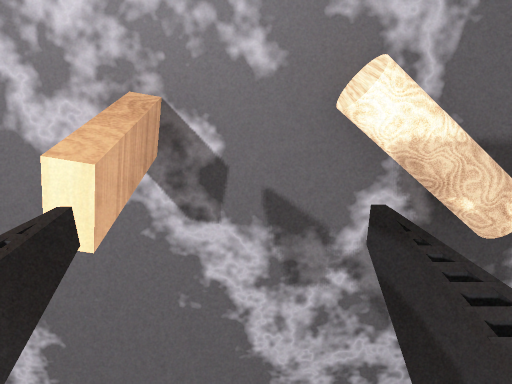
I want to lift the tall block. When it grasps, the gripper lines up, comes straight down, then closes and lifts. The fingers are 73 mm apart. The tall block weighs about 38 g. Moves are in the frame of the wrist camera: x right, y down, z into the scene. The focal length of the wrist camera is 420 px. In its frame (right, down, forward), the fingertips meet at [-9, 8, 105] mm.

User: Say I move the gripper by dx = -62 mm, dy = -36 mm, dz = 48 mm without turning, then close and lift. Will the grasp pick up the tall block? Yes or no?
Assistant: No

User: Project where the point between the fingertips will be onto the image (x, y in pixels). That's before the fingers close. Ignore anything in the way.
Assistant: [60, 116]

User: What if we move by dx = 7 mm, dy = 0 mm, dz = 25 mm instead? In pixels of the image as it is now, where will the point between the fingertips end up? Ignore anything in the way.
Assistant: [250, 219]
